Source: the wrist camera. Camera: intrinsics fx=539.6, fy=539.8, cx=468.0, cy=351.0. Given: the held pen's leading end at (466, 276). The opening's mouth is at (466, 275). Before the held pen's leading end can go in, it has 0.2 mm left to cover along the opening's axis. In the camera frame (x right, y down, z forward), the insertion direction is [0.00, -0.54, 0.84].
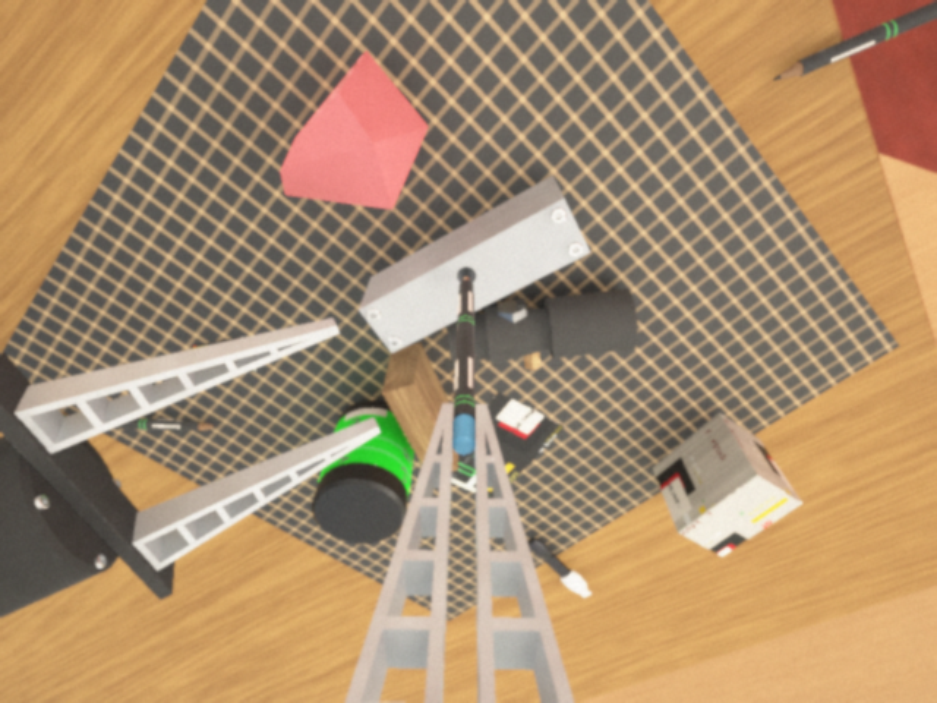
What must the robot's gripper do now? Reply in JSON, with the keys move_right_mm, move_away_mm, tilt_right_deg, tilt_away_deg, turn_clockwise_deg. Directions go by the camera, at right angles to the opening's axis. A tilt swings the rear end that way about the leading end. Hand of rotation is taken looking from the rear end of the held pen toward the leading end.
{"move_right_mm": 0.0, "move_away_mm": 0.0, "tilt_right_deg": 0, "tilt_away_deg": 0, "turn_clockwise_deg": 0}
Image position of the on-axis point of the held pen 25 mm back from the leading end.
(466, 299)
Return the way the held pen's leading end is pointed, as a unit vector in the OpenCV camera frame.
[0.00, -0.54, 0.84]
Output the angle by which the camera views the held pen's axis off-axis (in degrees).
25
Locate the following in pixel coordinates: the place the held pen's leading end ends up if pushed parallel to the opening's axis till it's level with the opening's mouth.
(466, 275)
